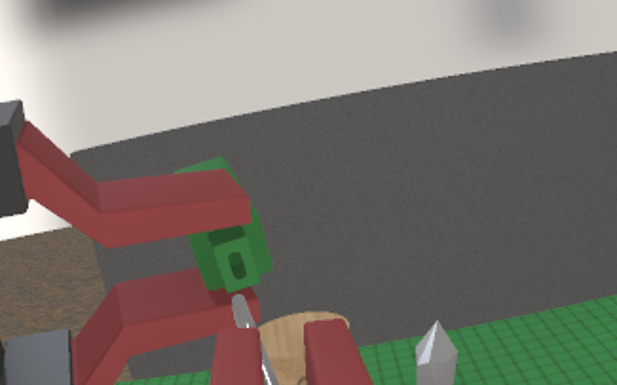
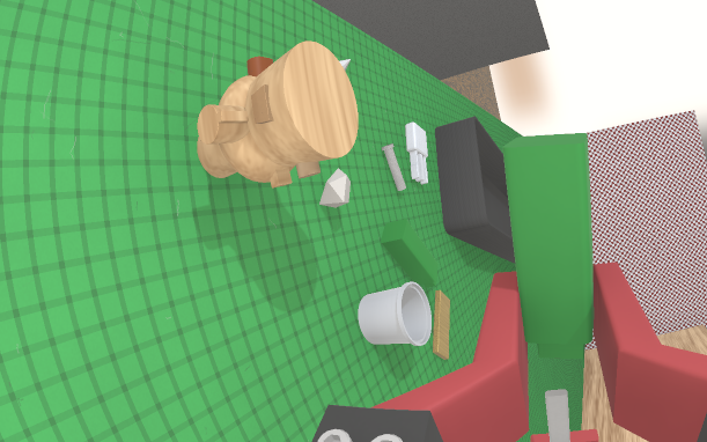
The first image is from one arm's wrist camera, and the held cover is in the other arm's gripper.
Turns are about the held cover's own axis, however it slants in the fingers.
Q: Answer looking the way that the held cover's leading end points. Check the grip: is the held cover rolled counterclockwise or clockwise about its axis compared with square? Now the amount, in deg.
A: 10° clockwise

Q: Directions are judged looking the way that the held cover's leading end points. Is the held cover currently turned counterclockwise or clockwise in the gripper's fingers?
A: Clockwise

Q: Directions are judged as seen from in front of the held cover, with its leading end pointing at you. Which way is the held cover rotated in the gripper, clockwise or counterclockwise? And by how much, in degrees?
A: 10° counterclockwise

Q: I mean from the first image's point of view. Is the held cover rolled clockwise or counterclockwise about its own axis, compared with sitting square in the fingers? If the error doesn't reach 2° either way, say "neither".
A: Counterclockwise

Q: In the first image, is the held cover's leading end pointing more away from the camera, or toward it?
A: Toward
